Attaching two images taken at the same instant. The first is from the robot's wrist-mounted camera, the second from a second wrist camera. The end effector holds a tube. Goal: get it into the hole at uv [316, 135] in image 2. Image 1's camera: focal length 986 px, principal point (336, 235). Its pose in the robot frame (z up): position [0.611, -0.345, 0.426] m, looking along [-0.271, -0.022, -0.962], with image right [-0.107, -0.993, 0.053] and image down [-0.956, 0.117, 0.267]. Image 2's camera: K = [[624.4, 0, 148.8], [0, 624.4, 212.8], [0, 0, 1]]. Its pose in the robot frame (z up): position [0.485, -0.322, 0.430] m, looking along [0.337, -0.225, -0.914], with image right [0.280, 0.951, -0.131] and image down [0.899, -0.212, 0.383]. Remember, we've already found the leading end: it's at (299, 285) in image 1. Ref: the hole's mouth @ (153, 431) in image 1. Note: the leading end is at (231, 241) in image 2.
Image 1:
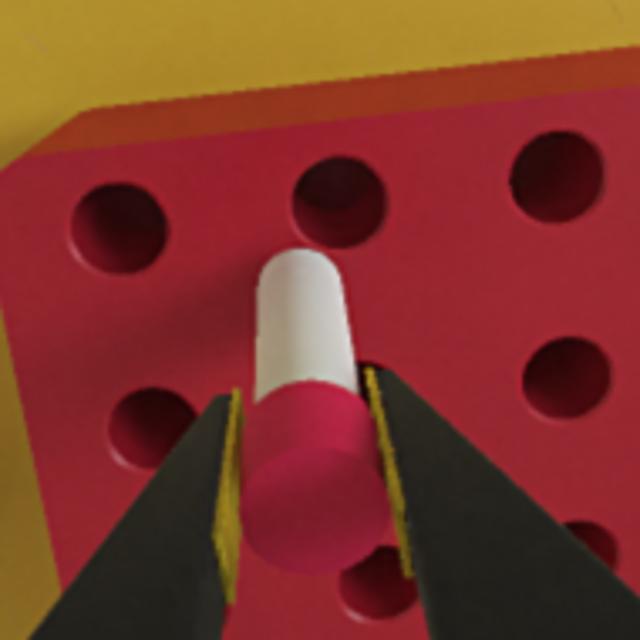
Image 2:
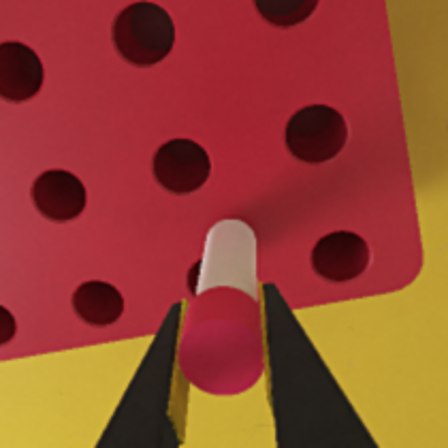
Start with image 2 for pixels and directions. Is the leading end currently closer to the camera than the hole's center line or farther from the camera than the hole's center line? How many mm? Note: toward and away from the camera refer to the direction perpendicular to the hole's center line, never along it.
Farther, 26.6 mm

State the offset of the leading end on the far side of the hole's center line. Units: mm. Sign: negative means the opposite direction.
26.6

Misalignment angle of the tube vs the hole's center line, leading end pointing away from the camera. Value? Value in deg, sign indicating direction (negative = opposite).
4.6

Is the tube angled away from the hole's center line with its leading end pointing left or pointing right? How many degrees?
Right, 0.4 deg

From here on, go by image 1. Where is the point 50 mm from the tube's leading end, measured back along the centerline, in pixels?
(310, 446)

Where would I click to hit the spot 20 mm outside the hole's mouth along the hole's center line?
(137, 489)

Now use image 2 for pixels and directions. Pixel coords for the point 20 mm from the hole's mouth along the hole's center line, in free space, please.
(326, 158)

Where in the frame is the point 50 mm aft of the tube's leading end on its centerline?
(224, 325)

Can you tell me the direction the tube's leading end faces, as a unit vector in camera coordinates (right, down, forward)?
[0.15, -0.31, 0.94]

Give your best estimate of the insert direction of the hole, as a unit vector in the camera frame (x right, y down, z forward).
[0.13, -0.38, 0.91]

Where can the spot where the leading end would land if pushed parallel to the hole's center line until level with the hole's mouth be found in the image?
(231, 238)

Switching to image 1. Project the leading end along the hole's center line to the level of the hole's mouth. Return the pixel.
(299, 282)
